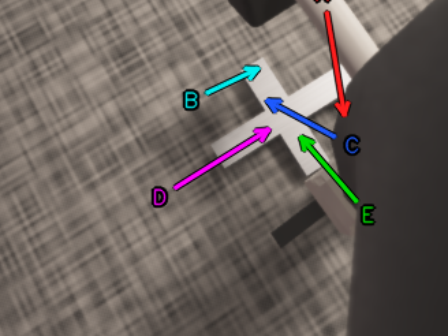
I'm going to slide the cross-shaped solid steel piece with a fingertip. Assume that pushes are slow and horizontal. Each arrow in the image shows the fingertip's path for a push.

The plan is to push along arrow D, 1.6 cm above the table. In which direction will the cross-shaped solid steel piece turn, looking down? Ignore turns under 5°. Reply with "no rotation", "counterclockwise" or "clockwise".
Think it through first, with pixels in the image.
The push goes from (175, 187) to (268, 129).
In the image, it goes mostly right.
The center of mass is at (283, 117).
The push's line passes through the center of mass.
Pushing right, through the center of mass, slides it with almost no turn.
Answer: no rotation
